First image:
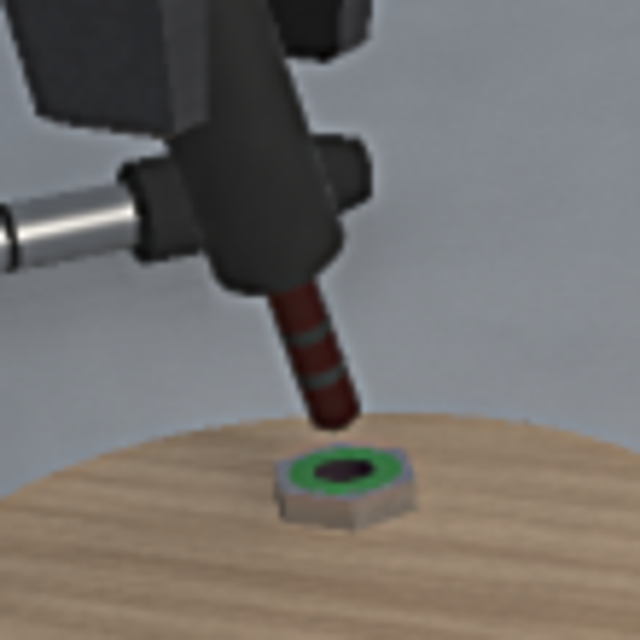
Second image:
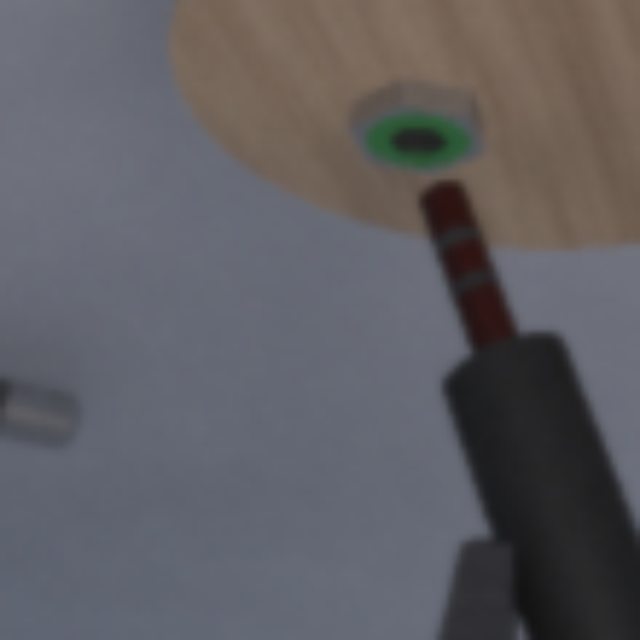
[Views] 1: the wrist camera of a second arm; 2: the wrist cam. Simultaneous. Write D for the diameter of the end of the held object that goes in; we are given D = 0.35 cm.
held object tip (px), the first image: [337, 419]
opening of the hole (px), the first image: [344, 470]
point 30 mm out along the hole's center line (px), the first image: [316, 27]
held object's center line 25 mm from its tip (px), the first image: [227, 109]
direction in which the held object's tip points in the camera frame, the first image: [0.30, 0.72, 0.63]
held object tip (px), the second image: [439, 189]
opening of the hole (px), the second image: [418, 141]
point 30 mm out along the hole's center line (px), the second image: [387, 563]
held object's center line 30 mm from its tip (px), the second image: [589, 600]
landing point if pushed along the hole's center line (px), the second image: [442, 133]
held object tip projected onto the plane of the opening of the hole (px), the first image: [341, 483]
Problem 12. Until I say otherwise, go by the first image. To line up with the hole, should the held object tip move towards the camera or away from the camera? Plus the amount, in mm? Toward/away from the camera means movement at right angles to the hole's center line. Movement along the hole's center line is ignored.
away, 2.1 mm
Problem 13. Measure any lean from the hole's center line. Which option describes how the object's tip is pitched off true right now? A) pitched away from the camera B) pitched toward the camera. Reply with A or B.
A
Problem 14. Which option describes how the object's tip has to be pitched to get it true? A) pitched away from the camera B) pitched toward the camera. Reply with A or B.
B
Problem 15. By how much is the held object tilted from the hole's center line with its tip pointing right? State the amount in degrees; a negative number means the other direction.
13
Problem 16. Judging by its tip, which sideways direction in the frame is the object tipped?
Right
